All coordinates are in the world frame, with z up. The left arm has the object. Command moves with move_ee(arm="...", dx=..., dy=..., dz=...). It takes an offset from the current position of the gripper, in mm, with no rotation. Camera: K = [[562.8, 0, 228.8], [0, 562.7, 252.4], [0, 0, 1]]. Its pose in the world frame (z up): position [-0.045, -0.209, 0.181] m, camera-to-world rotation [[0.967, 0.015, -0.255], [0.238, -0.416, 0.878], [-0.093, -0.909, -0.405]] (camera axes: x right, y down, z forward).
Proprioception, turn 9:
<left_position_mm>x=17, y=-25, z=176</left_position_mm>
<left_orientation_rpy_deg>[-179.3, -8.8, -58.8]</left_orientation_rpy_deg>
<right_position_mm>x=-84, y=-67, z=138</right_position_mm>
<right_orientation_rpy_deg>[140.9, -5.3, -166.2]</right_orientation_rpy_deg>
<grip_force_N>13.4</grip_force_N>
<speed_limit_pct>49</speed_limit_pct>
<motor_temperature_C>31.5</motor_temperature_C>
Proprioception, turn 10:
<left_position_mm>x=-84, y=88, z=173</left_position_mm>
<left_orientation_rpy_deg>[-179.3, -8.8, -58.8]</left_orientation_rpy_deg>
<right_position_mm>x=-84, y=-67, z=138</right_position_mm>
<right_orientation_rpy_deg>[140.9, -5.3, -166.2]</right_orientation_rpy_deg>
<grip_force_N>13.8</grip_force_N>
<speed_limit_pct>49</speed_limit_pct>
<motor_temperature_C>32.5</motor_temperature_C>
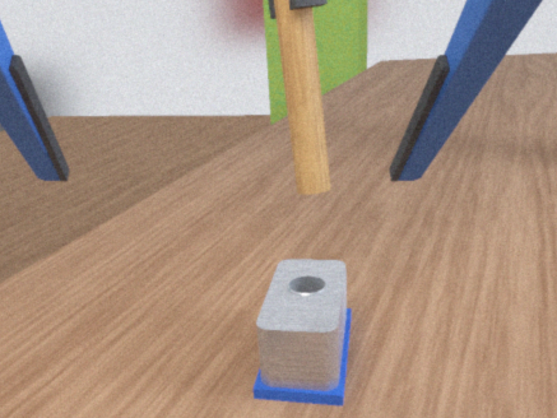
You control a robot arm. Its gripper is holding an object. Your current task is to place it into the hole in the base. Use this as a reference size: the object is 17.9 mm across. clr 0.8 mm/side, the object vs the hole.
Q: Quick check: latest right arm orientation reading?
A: [140.9, -5.3, -166.2]
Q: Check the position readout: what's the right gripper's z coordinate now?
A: 138
